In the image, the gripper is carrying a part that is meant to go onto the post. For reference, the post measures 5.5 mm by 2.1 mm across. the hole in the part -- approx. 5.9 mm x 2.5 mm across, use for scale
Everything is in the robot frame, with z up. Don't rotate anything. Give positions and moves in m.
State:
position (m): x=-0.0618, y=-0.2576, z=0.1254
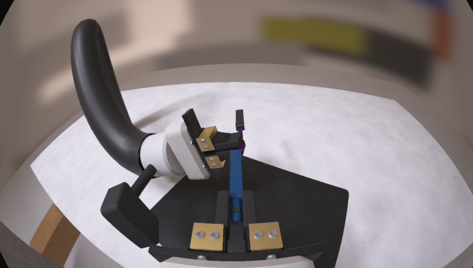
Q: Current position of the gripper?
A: x=-0.0618, y=-0.2576, z=0.1254
